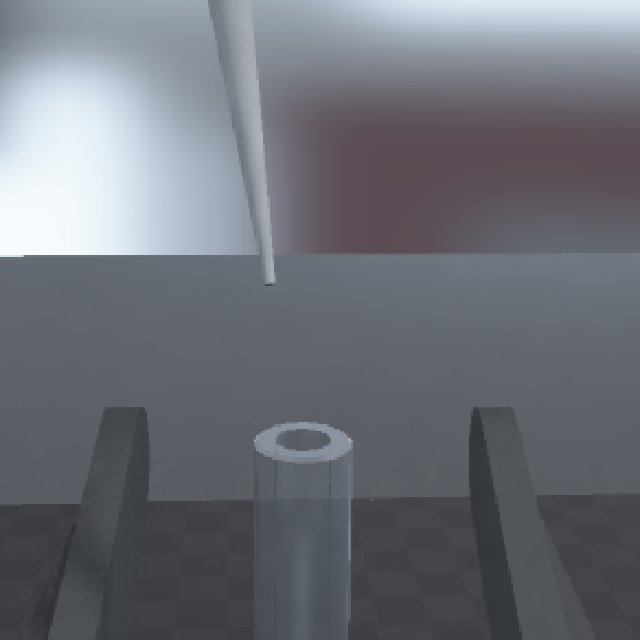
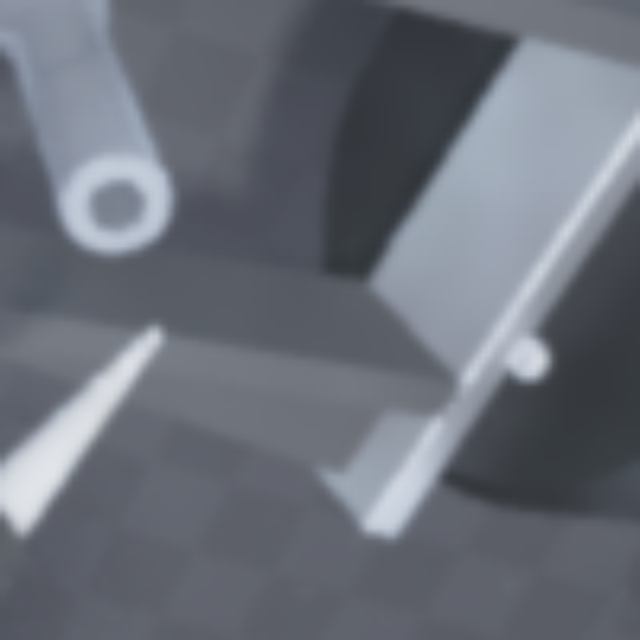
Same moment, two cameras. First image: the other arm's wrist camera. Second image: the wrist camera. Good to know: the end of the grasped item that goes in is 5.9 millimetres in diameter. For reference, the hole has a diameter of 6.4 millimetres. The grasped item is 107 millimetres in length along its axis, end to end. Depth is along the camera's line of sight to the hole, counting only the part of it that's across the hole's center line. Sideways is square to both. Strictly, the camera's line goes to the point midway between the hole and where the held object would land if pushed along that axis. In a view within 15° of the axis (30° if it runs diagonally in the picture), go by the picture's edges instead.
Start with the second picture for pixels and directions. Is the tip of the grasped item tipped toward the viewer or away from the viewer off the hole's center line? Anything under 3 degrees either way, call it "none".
Away
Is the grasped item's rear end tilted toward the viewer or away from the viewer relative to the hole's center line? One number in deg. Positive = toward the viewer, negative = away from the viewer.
14.7
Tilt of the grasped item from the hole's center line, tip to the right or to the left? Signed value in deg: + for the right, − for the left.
27.1
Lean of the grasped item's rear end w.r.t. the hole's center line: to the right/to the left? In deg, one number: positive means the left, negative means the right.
27.1
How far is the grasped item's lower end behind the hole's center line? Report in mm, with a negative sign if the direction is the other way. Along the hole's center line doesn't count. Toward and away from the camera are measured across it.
4.5
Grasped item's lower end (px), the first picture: (270, 284)
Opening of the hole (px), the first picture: (303, 439)
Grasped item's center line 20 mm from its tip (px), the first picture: (246, 116)
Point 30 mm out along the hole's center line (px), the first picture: (305, 179)
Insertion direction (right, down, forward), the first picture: [-0.01, 0.98, 0.19]
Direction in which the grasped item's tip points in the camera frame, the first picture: [0.15, 0.94, -0.31]
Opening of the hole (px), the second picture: (117, 205)
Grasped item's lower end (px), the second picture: (154, 334)
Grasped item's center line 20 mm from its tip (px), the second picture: (77, 423)
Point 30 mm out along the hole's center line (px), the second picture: (170, 353)
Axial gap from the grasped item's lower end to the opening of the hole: 18.9 mm
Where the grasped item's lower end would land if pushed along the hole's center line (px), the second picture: (122, 244)
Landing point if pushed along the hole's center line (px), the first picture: (269, 448)
